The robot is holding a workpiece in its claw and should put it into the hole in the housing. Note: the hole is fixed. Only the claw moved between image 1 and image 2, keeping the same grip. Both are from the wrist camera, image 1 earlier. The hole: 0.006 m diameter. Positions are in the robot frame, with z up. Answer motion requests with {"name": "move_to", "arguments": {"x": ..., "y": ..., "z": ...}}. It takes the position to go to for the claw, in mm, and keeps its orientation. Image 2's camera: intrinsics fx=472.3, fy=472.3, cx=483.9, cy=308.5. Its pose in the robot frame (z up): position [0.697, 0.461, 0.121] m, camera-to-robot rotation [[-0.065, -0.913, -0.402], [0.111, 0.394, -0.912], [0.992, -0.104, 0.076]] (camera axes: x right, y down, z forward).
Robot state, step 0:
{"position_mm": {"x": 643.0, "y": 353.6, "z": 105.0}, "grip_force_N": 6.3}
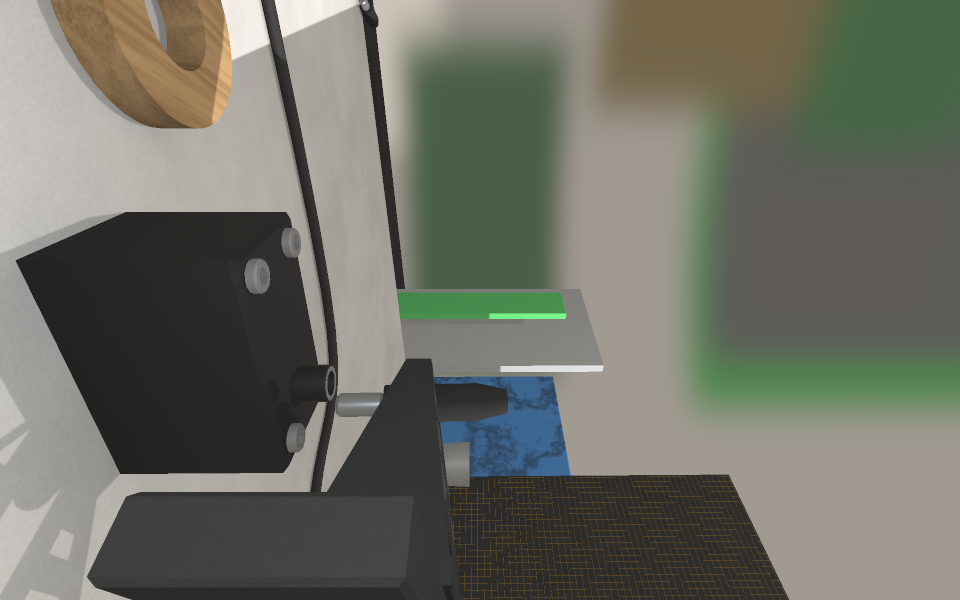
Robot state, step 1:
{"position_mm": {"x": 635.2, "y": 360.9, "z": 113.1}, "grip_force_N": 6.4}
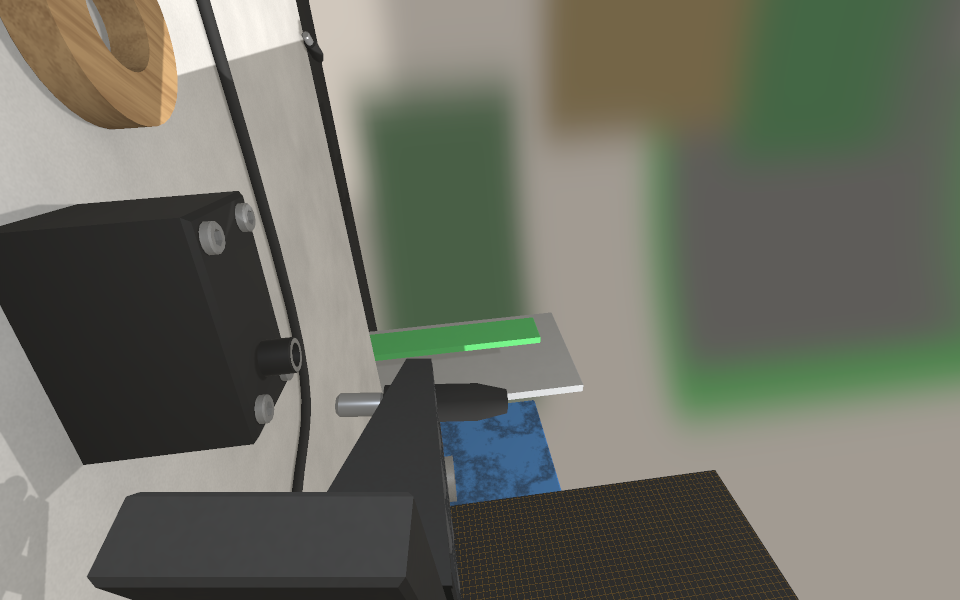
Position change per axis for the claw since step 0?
{"x": -7.8, "y": 7.3, "z": 8.1}
